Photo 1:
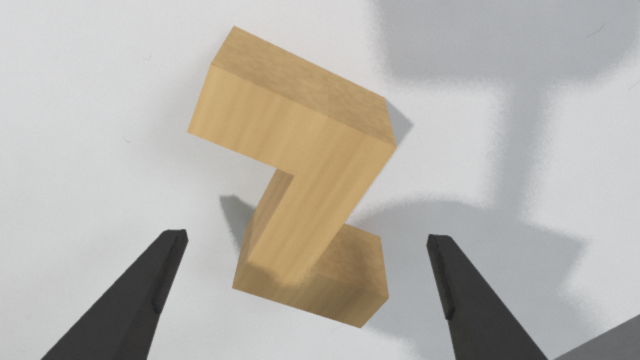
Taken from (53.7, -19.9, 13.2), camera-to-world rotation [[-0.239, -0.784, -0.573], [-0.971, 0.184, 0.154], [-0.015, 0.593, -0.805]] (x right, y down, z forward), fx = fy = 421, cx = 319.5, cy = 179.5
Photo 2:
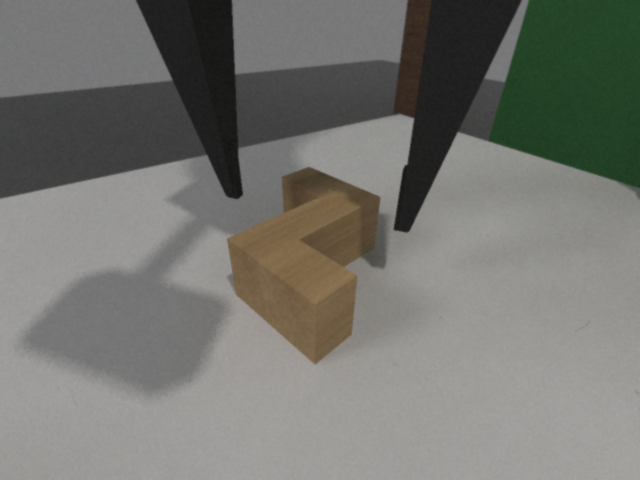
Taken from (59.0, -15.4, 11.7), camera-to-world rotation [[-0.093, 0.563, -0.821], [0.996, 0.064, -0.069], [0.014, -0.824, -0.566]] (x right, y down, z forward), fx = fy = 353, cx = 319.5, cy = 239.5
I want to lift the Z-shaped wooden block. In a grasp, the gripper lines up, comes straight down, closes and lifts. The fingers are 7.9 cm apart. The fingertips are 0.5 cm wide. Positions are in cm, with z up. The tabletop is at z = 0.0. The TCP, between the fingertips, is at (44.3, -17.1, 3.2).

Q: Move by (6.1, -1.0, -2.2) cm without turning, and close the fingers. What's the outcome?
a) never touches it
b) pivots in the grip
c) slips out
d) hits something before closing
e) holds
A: c

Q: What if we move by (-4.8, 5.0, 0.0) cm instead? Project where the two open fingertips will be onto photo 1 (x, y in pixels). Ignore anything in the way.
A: (124, 336) and (314, 340)

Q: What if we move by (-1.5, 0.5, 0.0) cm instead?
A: (192, 267) and (416, 272)
